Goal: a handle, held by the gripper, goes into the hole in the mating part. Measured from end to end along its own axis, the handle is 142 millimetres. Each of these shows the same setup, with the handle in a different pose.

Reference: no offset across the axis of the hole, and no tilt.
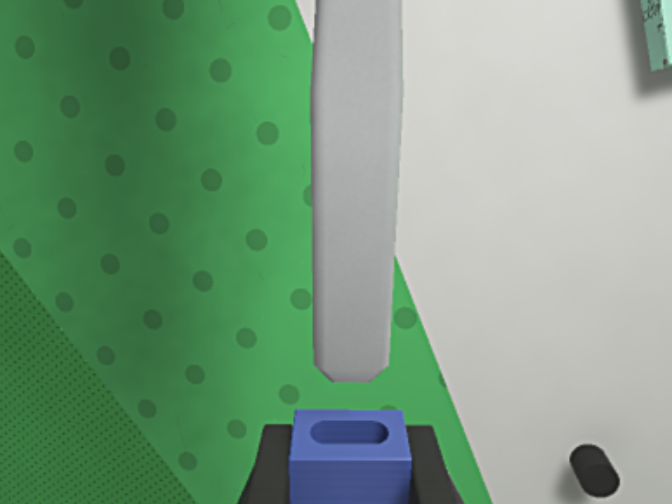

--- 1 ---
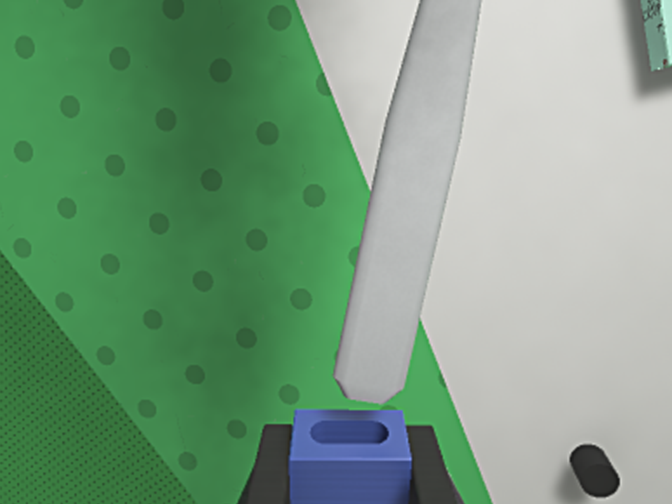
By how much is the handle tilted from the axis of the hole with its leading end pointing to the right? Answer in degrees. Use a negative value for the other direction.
-10
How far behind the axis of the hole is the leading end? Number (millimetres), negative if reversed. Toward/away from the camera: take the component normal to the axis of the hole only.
1
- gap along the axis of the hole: 9 mm

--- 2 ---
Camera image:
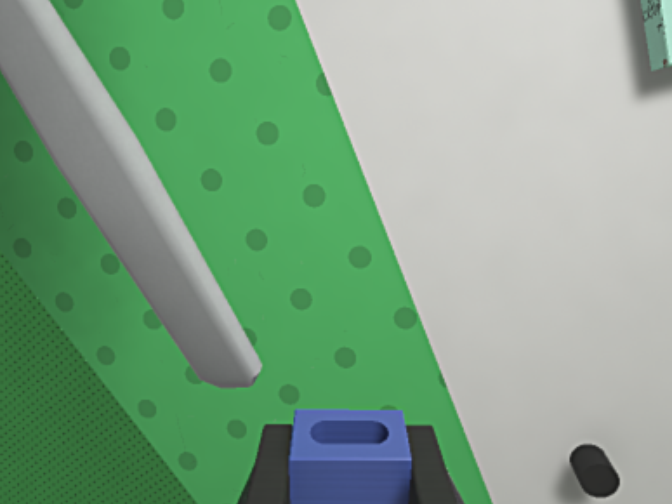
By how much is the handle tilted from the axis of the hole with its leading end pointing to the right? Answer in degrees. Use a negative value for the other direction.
18
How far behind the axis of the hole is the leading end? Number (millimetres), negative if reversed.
8
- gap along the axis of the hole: 9 mm

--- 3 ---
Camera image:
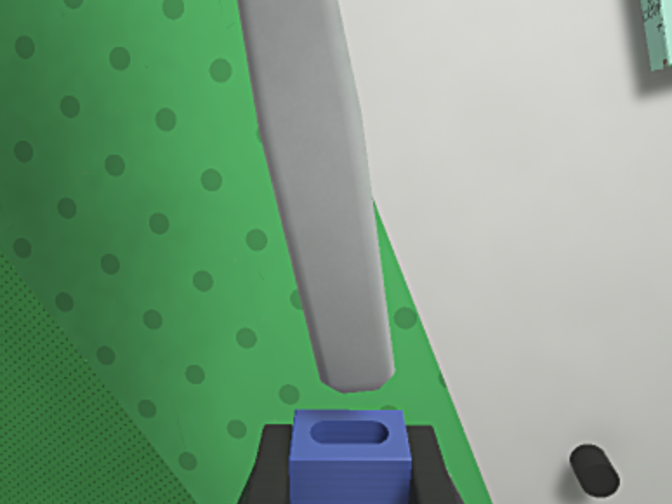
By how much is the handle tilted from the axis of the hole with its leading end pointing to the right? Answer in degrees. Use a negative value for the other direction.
9
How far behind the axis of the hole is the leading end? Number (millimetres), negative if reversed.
0
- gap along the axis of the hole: 13 mm

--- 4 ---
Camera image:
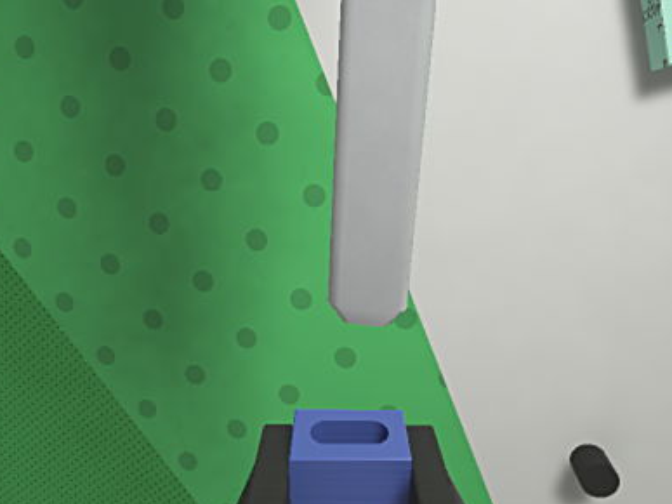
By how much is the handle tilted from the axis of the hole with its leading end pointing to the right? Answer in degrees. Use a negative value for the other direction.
-2
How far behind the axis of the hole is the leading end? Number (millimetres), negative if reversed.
0
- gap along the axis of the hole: 28 mm

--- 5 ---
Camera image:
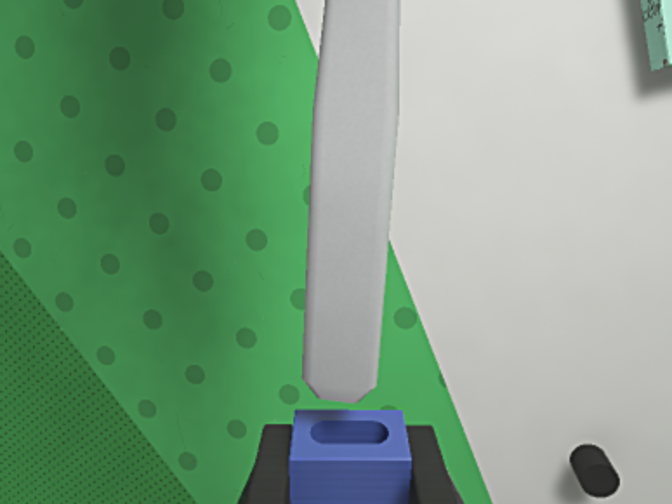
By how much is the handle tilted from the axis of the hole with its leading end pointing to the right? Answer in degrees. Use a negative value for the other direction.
-3
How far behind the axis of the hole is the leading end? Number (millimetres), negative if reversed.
-2
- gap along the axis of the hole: 11 mm

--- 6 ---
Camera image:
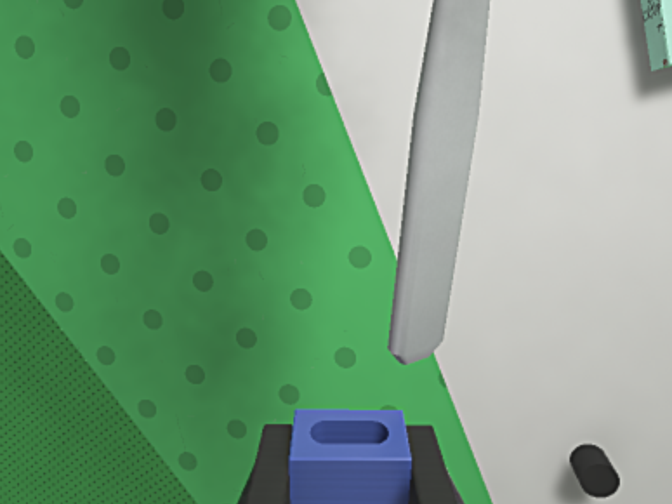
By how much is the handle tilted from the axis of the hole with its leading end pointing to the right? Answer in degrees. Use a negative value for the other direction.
-3
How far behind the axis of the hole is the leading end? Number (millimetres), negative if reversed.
17
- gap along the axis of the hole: 9 mm

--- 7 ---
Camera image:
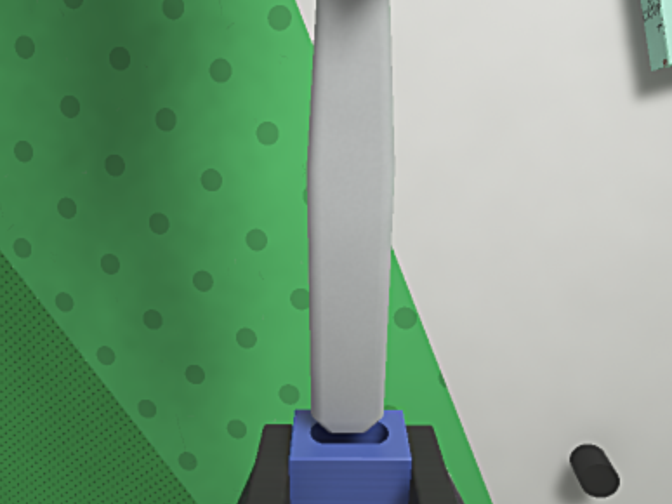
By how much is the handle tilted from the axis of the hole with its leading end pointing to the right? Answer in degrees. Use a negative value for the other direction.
0
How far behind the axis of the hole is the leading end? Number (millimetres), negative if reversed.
0
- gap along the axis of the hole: 1 mm
